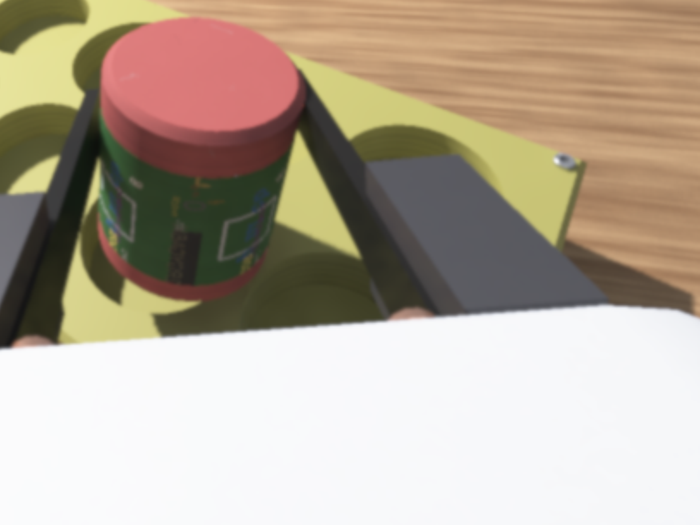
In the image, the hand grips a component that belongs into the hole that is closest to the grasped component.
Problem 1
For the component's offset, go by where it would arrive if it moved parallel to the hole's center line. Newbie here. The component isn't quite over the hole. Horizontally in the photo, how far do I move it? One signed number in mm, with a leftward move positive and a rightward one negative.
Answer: +6.4 mm
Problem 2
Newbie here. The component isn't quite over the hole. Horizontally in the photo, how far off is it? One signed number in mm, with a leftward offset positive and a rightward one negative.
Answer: -6.4 mm
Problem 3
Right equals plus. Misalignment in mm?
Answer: 6.4 mm
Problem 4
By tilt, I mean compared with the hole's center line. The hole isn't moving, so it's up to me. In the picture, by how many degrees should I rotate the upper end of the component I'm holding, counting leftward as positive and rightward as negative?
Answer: 11°
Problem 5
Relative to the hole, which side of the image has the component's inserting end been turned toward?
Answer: Left
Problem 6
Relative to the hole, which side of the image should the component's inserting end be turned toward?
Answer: Right
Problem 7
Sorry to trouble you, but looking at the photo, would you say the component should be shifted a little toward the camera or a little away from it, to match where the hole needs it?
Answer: away
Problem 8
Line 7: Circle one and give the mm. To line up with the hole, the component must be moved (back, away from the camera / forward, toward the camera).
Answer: Back, away from the camera, 7.6 mm
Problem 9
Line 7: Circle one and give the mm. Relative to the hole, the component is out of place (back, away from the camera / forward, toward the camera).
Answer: Forward, toward the camera, 7.6 mm
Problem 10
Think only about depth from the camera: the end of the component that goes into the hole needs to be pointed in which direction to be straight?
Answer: Away from the camera
